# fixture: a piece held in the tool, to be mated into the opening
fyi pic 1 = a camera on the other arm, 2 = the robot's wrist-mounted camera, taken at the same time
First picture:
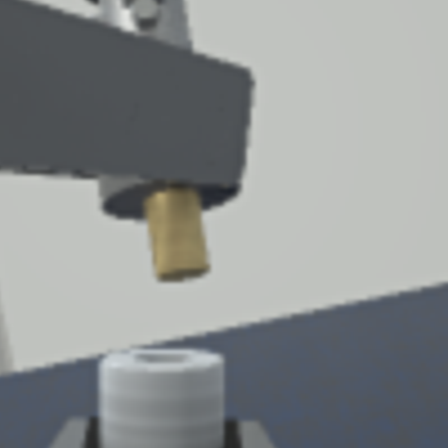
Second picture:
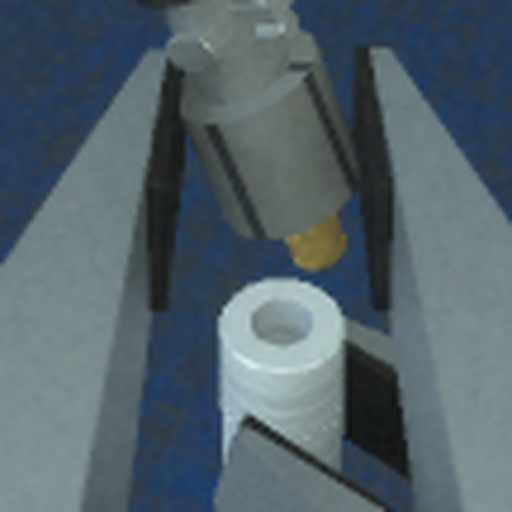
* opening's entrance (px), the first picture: (163, 357)
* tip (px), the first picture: (182, 275)
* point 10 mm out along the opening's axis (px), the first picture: (163, 281)
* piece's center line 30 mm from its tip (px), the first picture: (150, 61)
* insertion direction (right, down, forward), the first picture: [-0.01, 1.00, -0.03]
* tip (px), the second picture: (320, 249)
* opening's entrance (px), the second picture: (282, 321)
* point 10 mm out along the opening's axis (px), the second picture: (282, 258)
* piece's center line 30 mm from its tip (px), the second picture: (235, 52)
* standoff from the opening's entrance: 11.2 mm
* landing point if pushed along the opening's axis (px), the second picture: (319, 321)
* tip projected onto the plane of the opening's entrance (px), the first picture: (182, 363)
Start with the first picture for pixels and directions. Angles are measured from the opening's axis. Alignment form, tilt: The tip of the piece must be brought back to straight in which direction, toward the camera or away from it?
The tip must be brought back 19° away from the camera.
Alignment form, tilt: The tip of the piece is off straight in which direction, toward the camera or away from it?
The tip is off straight by 19° toward the camera.
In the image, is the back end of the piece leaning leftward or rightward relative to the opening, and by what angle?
Leftward, 8°
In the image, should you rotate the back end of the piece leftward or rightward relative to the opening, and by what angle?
Rightward, 8°
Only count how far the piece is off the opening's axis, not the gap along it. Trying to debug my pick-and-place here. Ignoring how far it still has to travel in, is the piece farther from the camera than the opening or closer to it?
Closer
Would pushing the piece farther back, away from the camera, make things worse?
No
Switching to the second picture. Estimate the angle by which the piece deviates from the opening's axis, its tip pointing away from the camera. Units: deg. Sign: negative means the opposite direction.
-1
